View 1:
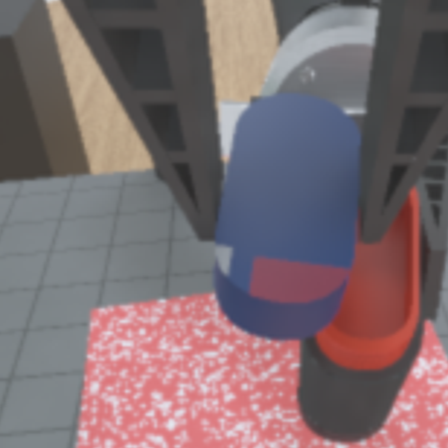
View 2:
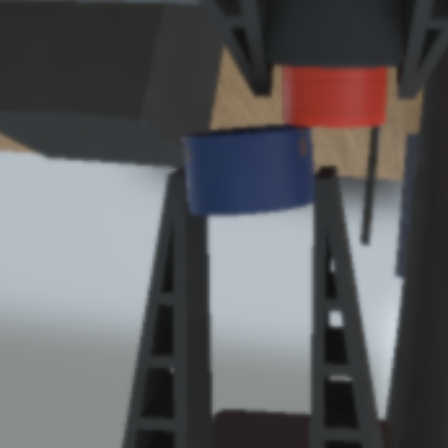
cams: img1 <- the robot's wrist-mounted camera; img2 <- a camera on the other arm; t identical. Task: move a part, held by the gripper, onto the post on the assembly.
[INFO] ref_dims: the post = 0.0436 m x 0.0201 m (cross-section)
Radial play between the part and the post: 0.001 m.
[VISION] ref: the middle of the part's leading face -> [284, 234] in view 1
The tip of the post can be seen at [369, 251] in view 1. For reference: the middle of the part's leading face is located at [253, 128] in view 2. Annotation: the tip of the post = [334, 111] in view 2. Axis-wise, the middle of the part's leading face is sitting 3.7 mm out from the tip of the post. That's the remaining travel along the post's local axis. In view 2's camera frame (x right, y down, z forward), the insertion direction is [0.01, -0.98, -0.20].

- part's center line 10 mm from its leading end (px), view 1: [289, 204]
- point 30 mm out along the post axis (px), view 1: [387, 168]
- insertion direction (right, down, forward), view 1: [0.00, 0.40, 0.92]
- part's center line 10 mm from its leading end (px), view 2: [256, 174]
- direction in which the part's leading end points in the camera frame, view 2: [-0.07, -0.99, -0.08]
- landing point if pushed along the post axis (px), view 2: [253, 111]
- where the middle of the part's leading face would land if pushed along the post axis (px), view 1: [285, 243]
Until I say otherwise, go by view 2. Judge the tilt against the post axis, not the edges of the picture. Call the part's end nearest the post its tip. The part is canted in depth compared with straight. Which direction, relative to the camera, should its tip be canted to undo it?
Toward the camera
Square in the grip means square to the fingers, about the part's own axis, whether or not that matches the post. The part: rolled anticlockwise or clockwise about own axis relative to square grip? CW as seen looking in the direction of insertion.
clockwise
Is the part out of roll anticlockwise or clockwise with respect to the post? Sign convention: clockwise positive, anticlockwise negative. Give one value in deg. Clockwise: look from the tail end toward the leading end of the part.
2
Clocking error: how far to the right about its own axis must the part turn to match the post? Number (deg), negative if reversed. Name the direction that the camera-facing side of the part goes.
-2
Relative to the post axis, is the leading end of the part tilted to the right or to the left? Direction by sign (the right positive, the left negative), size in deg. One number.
-4
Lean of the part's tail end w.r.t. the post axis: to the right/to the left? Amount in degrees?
right, 4°
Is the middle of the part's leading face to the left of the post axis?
yes
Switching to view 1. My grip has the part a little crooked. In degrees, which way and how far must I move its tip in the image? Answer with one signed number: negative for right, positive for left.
-5°
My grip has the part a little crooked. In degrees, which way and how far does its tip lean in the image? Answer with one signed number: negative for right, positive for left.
5°
